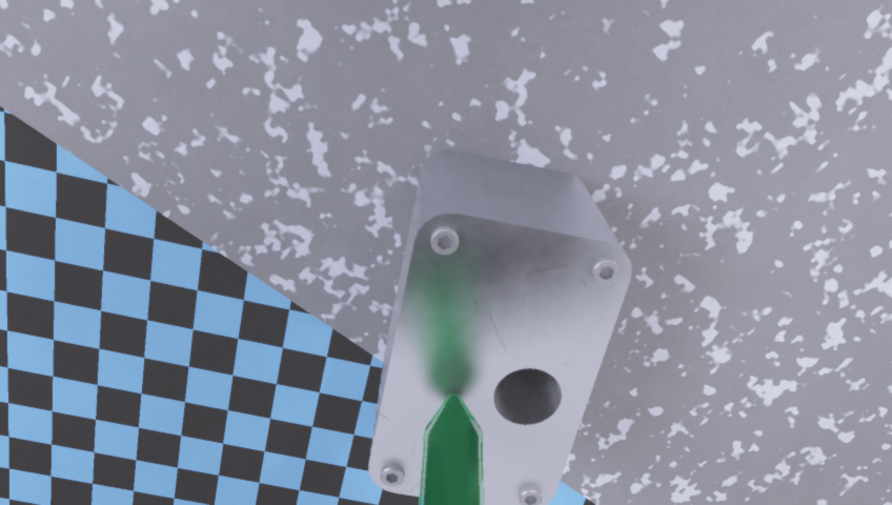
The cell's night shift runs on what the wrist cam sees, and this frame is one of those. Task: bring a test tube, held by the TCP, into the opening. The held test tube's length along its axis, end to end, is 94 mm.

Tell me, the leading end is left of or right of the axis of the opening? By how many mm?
left, 15 mm

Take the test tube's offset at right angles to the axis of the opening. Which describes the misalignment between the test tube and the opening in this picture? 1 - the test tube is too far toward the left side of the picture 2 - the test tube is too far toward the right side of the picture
1

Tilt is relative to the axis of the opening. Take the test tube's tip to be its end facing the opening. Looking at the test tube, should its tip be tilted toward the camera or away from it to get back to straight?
away

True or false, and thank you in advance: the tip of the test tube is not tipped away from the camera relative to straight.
True

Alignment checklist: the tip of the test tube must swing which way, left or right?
left

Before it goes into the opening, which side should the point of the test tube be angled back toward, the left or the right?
It should be angled back toward the left.
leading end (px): [454, 398]
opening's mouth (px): [527, 397]
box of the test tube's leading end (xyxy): [447, 393, 461, 403]
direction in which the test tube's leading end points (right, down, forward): [0.03, -0.52, 0.85]
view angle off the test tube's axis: 43.5 degrees

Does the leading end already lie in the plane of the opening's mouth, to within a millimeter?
yes
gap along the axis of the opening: 0 mm
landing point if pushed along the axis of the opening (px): [454, 397]
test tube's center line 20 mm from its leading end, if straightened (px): [456, 464]
